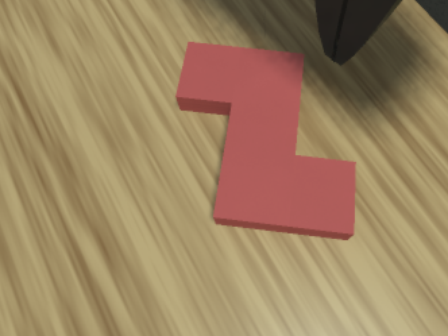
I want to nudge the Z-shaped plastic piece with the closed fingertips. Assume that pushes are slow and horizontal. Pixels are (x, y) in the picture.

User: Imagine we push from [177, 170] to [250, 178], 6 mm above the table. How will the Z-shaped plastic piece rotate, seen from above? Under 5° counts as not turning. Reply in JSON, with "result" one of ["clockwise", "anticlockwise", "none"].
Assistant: {"result": "anticlockwise"}
